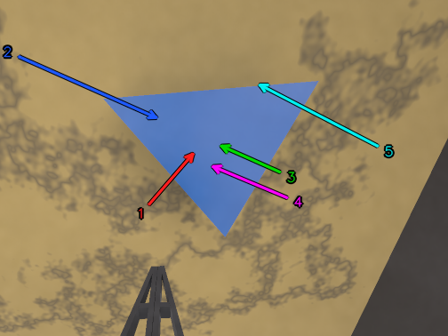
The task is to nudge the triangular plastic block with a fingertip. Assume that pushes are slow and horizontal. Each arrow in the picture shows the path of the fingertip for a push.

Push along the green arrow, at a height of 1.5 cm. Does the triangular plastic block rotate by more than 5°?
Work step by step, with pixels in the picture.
The push goes from (279, 171) to (221, 146).
In the picture, it goes mostly left.
The center of mass is at (208, 140).
The push's line passes through the center of mass.
Pushing left, through the center of mass, slides it with almost no turn.
Answer: No
